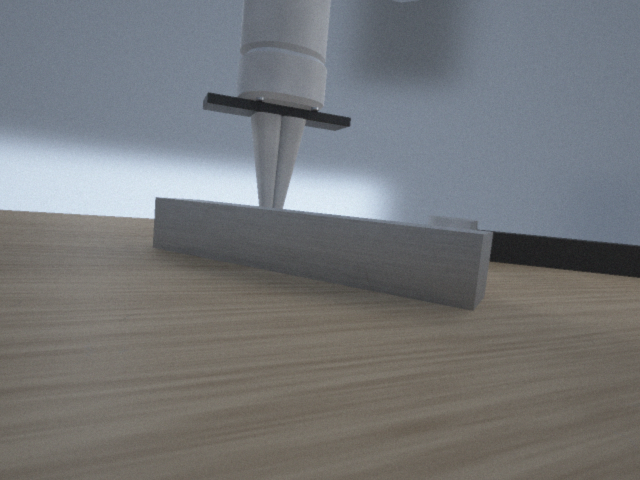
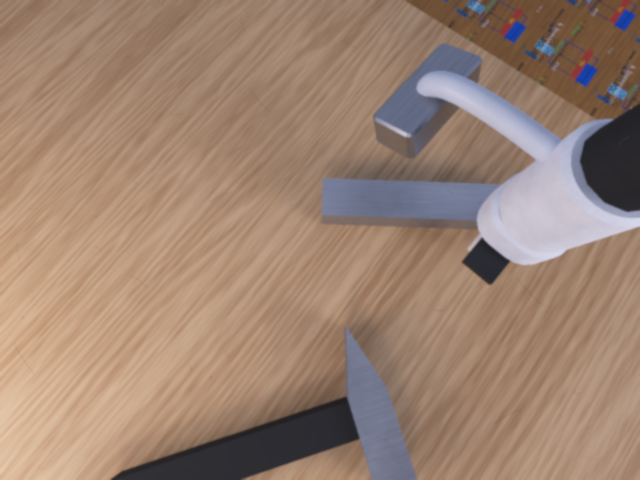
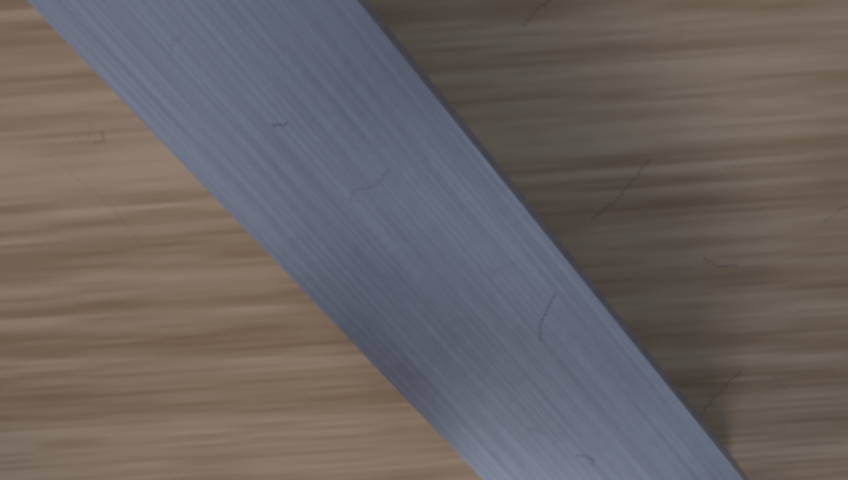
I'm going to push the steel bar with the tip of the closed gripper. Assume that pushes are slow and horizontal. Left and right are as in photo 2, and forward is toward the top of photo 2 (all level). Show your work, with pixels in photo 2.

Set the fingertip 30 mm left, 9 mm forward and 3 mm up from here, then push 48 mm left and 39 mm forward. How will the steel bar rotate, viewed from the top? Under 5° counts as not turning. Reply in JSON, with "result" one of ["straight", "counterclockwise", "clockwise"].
Center of mass: (419, 205)
Path: (439, 238) to (384, 196)
Looking along the push, its line passes 14 mm left of the center of mass.
Pushing on the left turns it clockwise.
Answer: {"result": "clockwise"}
